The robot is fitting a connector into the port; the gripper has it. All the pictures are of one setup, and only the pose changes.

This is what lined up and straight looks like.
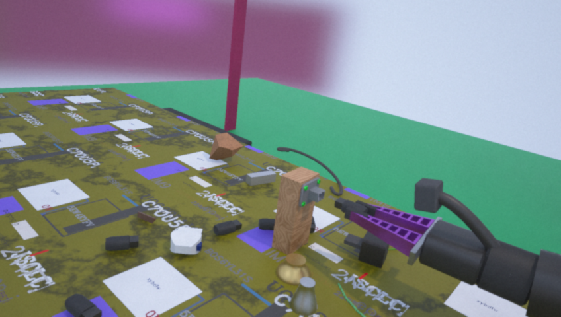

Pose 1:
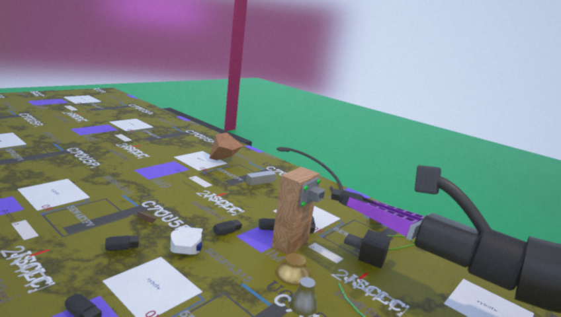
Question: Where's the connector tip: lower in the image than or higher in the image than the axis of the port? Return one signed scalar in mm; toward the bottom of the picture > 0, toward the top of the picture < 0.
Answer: -8
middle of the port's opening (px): [321, 196]

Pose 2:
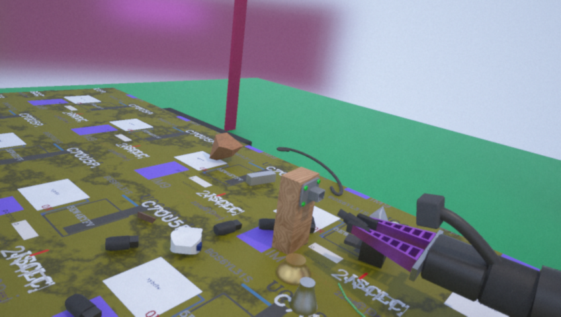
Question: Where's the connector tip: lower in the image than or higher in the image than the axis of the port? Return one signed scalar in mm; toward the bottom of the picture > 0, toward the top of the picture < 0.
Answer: 11
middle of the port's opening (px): [321, 196]

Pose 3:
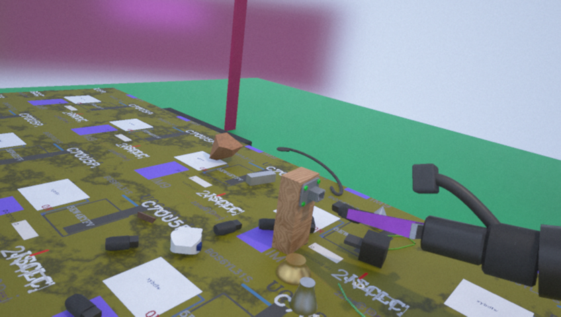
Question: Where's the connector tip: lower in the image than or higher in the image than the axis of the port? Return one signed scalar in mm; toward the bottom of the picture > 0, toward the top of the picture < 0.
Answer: 5
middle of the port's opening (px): [321, 196]

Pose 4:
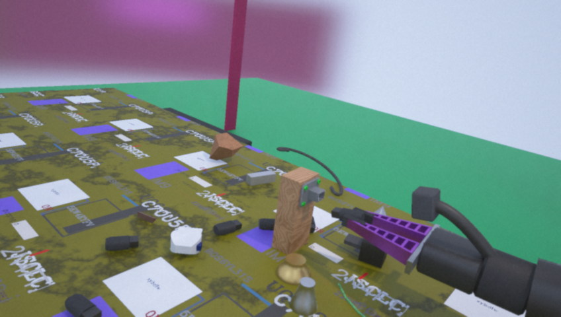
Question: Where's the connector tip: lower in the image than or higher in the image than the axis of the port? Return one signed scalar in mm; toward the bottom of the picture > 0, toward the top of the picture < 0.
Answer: 14
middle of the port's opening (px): [321, 196]

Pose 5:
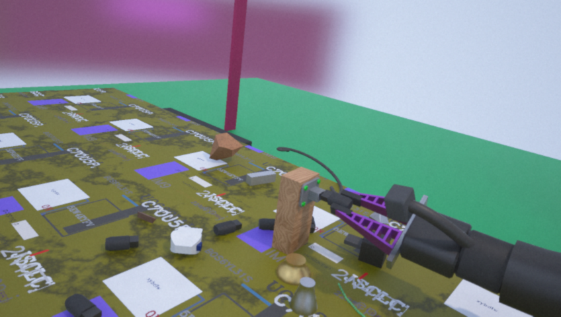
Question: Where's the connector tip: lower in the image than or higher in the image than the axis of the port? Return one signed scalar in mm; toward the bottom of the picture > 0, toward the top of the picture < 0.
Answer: -2
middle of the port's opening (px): [321, 196]

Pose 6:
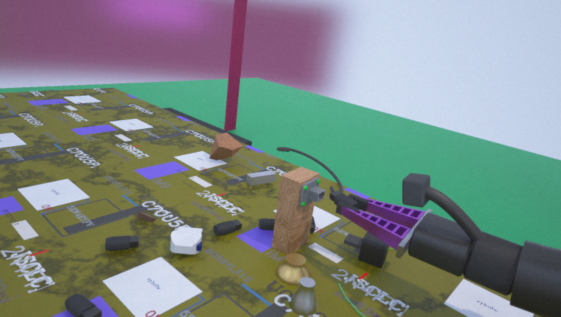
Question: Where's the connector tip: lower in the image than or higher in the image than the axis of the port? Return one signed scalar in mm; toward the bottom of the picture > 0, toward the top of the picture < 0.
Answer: -7
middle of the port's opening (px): [321, 196]

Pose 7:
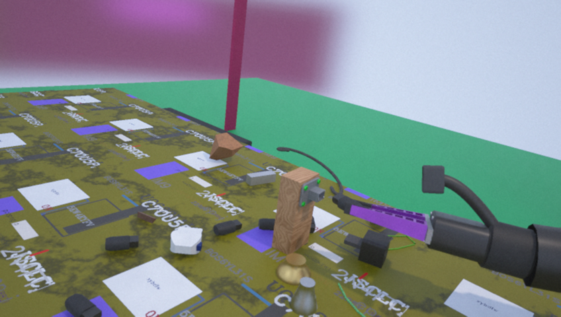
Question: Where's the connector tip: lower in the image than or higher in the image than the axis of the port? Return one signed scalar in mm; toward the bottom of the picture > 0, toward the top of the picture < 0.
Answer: -5
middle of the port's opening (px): [321, 196]
